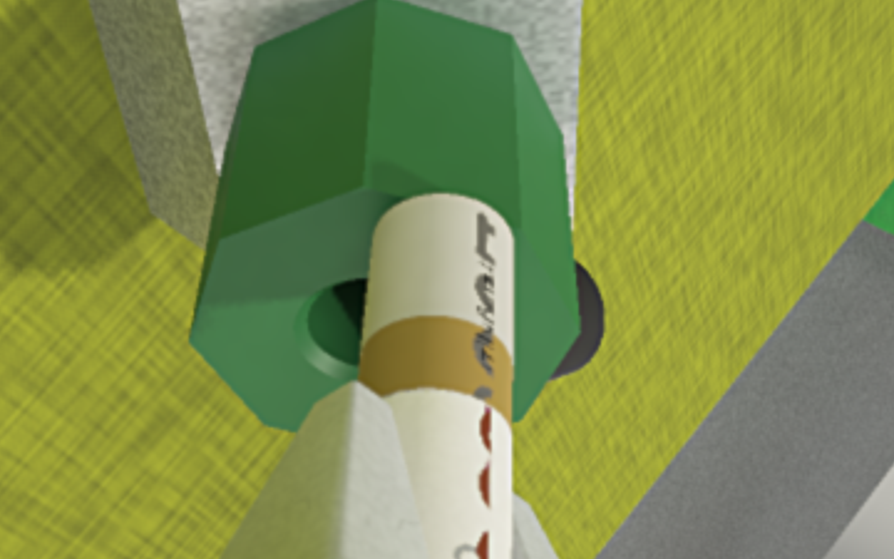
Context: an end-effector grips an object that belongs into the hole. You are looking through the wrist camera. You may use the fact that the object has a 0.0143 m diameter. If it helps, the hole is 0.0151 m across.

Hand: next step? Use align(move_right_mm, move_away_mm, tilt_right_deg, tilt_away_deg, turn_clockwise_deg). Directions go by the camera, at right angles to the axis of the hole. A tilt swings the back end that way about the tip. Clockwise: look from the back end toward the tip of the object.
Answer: align(-7.1, 15.6, 2, -2, 0)
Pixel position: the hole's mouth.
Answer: (373, 334)
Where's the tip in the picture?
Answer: (442, 242)
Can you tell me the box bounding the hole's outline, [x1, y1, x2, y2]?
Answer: [306, 287, 439, 377]
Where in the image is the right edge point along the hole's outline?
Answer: (440, 336)
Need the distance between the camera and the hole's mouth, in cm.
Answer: 14.2 cm
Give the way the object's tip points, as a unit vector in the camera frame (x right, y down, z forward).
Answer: [0.07, -0.77, 0.63]
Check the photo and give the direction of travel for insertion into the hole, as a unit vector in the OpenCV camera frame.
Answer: [0.04, -0.75, 0.66]
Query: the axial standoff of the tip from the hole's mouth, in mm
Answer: 1 mm
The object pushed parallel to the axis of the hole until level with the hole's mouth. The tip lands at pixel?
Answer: (442, 234)
